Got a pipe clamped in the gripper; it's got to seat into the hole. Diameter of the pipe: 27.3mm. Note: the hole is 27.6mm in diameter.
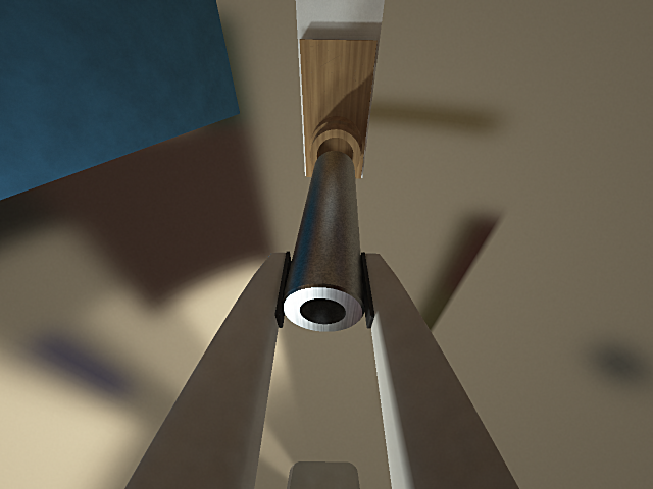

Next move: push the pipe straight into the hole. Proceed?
Yes. It's lined up and straight, so guide it straight in.
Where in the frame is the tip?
(334, 171)
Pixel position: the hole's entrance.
(335, 156)
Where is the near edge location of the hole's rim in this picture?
(336, 137)
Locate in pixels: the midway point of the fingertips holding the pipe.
(325, 258)
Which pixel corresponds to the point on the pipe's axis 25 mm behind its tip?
(332, 189)
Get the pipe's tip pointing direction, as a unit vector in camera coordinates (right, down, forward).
[0.06, -0.66, 0.75]
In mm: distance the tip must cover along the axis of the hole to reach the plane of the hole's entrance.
25.8 mm
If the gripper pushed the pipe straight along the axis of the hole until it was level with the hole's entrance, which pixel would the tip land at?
(335, 156)
